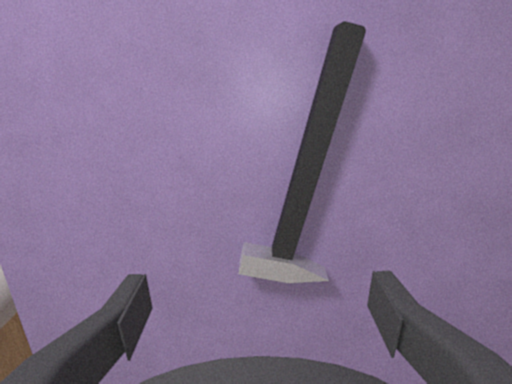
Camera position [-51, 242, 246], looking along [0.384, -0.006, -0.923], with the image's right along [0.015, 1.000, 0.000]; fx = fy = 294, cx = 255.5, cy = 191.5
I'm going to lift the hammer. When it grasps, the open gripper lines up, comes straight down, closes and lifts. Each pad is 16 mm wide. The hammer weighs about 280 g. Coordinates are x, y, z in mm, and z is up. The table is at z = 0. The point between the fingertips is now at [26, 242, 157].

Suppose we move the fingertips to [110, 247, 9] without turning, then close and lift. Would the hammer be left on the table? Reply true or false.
false

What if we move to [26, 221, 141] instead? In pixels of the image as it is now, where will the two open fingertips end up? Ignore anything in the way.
[114, 265] and [307, 262]

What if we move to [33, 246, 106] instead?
[190, 234] and [341, 232]
